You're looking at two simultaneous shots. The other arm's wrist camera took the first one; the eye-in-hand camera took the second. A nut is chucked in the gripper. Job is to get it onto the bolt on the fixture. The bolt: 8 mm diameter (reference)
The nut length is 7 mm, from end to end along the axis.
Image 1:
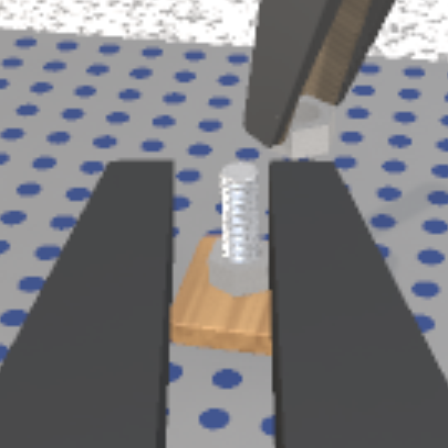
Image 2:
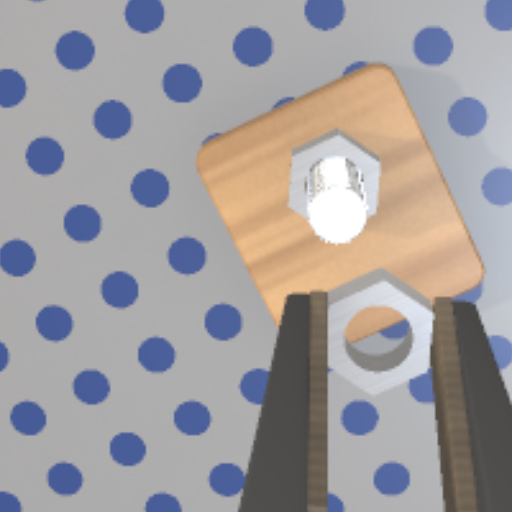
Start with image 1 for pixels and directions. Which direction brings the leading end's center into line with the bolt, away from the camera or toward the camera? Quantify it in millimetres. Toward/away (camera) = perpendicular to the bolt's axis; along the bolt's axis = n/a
away, 3.6 mm

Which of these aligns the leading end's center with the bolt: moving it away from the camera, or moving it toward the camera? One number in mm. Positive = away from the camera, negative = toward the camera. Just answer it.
3.6
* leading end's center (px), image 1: (299, 141)
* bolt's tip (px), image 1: (239, 171)
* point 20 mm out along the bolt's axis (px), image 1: (237, 87)
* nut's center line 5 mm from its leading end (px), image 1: (299, 120)
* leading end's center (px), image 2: (375, 322)
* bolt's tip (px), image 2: (337, 215)
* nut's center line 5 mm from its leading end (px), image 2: (377, 334)
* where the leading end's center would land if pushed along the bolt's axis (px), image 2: (372, 302)
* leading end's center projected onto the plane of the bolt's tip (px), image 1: (299, 180)

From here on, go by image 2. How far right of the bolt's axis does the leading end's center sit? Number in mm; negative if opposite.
4.7

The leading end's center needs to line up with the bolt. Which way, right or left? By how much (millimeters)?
left, 4.7 mm
